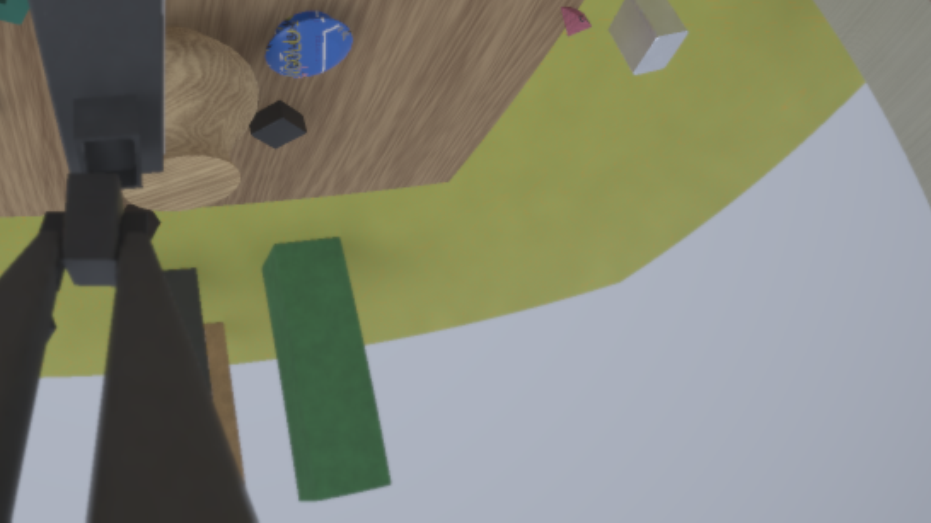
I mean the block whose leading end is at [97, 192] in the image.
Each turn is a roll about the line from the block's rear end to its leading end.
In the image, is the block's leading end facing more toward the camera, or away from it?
Away

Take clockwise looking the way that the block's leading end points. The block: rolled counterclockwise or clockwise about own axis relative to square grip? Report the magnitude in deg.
0 deg

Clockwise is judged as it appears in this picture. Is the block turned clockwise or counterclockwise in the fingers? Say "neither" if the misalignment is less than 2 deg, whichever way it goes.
neither

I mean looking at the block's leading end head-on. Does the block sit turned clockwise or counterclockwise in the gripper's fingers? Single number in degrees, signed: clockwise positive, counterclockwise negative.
0
